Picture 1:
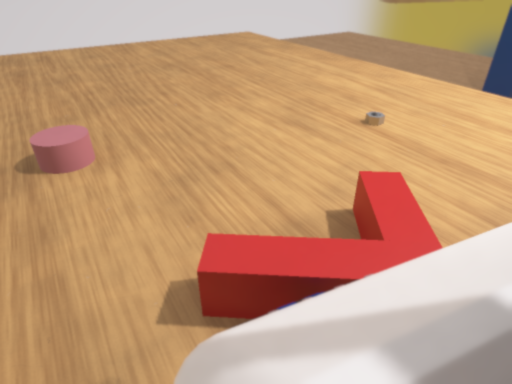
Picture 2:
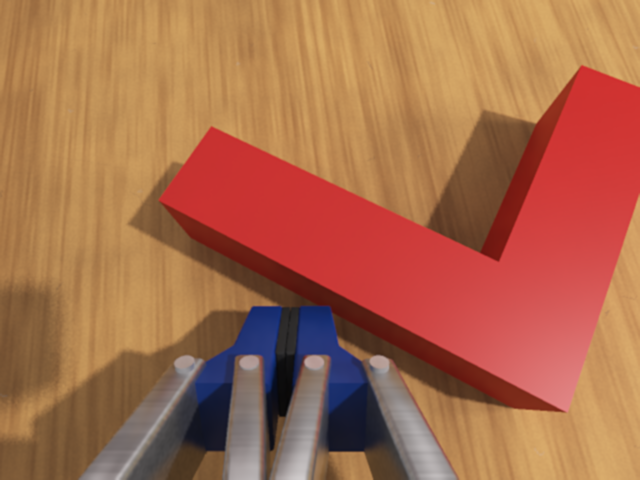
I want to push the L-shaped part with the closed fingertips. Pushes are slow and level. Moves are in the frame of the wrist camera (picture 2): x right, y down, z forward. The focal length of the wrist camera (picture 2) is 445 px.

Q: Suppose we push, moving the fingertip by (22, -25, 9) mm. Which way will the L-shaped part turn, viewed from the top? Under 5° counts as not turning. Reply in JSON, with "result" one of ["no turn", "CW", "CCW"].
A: {"result": "CW"}

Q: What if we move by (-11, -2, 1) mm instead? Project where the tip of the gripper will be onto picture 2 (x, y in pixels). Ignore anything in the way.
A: (255, 328)

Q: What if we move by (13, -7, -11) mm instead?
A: (334, 321)

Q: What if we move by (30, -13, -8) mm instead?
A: (395, 296)
